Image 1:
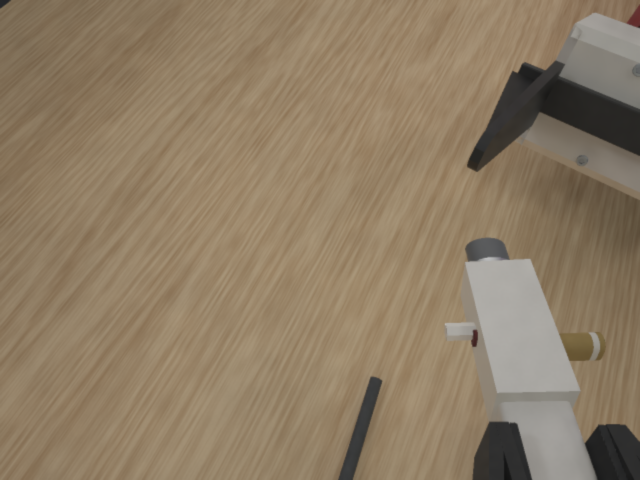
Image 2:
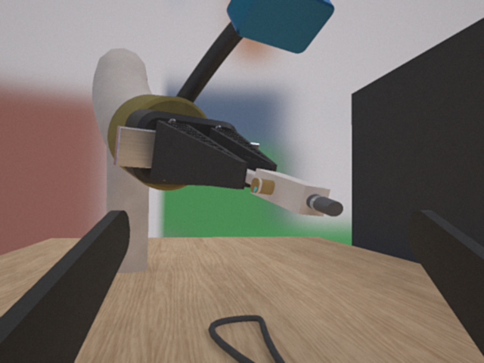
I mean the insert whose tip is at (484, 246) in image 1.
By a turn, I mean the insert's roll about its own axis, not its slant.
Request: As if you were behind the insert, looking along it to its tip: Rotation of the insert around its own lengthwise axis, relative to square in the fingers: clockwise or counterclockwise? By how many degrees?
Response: 5° counterclockwise
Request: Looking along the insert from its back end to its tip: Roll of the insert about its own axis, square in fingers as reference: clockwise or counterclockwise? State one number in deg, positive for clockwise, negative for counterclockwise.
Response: -5
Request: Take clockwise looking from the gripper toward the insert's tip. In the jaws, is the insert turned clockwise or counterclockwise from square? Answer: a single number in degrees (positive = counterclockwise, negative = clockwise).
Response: 5
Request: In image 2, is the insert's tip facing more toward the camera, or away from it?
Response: toward
